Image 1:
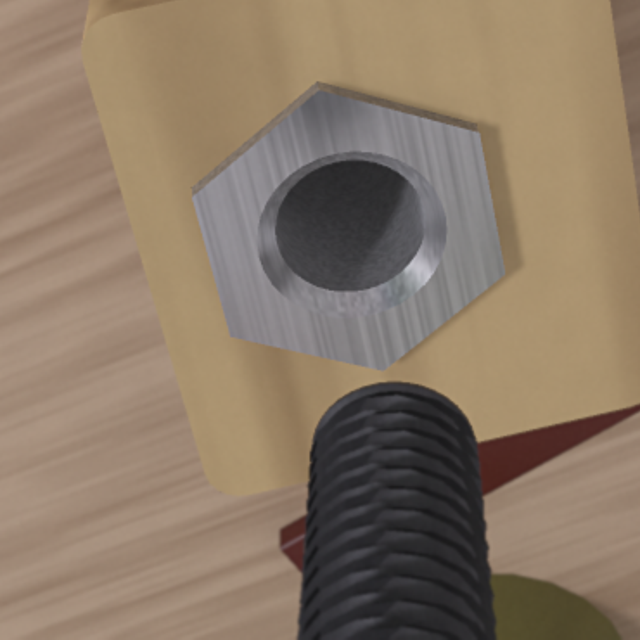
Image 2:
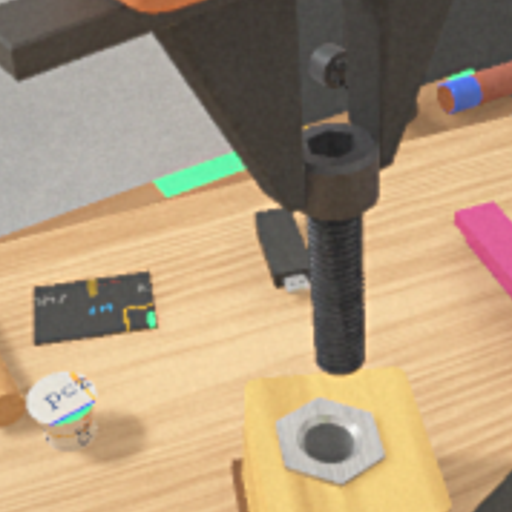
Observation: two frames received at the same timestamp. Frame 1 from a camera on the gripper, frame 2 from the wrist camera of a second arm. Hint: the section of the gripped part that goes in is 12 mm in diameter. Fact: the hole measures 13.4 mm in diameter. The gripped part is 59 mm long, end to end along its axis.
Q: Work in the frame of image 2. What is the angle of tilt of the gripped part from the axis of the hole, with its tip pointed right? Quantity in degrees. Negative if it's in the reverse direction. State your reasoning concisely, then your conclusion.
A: Tip at [340, 359]
50 mm back along its center line: [333, 181]
If it were straight, that would be at [362, 183]
The difference has a component of 29.0 px left
At about 5.02 px/mm, that's 29.0 / 5.02 = 5.8 mm
Its tail end leans asin(5.8 / 50) = 7° that way, so its tip points right
Answer: 7
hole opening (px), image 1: [352, 236]
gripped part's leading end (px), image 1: [394, 448]
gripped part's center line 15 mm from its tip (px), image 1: [396, 604]
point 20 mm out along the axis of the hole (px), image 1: [378, 372]
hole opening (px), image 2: [329, 438]
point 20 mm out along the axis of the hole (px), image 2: [336, 385]
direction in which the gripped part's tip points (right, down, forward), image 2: [0.02, 0.81, 0.59]
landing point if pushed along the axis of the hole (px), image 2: [330, 438]
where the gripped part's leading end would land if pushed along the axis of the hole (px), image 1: [353, 237]
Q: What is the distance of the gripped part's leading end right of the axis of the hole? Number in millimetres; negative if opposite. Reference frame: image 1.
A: 0.1
